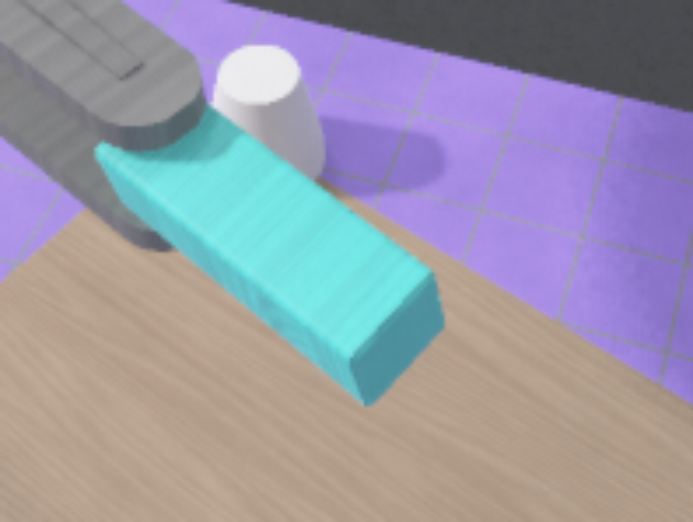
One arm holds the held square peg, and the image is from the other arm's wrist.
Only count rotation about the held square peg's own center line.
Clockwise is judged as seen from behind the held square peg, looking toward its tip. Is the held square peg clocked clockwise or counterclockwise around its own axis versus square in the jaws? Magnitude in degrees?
10° clockwise

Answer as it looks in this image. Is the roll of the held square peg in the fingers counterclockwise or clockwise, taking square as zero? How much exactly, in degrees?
10° counterclockwise

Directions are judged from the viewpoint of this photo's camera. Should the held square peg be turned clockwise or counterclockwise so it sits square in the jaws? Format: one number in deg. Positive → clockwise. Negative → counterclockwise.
+10
